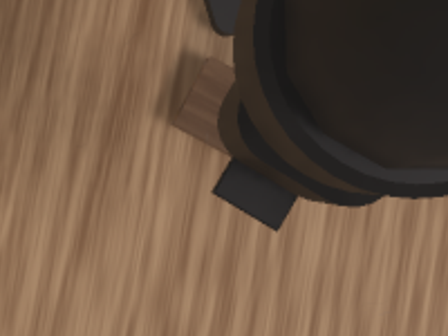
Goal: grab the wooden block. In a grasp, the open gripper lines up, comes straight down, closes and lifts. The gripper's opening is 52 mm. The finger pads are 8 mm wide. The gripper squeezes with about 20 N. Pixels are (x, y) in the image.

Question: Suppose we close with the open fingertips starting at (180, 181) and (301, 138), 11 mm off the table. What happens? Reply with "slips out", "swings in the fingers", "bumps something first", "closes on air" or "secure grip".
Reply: slips out
